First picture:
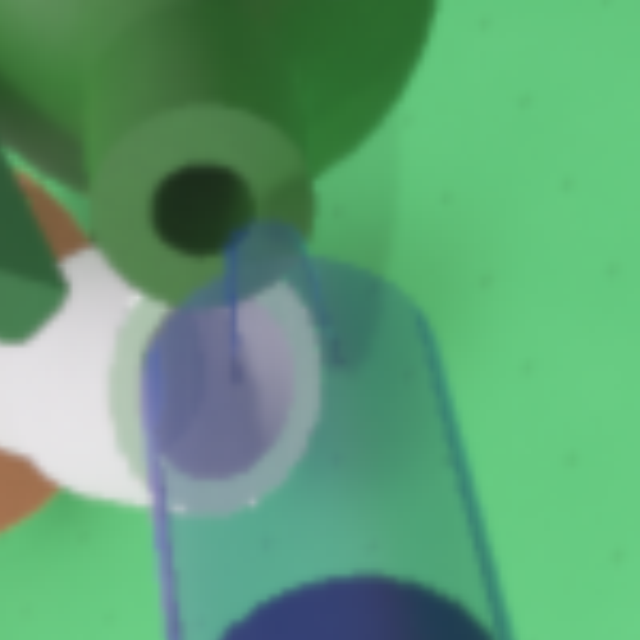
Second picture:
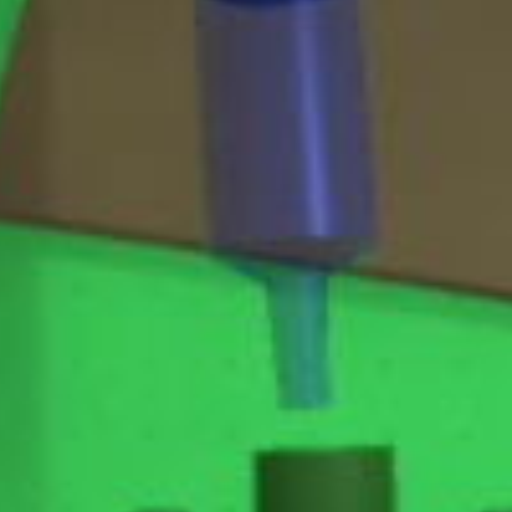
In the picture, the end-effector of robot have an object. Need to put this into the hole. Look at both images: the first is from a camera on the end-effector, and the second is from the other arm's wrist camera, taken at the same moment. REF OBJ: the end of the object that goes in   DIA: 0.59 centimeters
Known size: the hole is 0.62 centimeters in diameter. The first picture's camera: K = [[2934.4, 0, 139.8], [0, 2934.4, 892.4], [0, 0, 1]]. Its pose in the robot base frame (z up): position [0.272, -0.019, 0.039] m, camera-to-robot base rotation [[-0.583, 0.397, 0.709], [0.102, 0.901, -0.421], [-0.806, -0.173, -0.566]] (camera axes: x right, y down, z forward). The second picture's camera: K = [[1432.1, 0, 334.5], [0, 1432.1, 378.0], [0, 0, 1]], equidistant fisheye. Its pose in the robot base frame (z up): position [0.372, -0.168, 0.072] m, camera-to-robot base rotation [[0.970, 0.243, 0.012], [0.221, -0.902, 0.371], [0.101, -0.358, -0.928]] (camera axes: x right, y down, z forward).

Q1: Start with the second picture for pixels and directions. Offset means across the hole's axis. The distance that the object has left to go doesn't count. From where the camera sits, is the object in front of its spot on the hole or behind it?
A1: behind

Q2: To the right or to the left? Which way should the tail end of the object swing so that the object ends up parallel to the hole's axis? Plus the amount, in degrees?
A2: right, 3°

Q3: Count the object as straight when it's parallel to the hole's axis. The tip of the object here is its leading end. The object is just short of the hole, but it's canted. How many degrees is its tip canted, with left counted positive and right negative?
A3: -3°
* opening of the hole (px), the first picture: [202, 210]
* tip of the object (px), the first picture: [266, 257]
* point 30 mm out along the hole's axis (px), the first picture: [224, 508]
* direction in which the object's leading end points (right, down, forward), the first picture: [-0.06, -0.65, 0.76]
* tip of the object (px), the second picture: [305, 407]
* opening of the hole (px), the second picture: [323, 449]
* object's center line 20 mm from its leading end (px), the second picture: [290, 200]
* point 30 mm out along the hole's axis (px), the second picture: [314, 131]
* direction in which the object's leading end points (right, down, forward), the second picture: [0.07, 0.99, -0.08]
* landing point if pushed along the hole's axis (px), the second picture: [306, 450]
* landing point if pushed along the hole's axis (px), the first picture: [263, 221]

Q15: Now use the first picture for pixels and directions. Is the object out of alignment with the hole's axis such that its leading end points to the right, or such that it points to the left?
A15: left

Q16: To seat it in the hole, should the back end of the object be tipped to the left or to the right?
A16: left

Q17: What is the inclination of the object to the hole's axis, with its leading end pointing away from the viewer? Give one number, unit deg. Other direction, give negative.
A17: +1
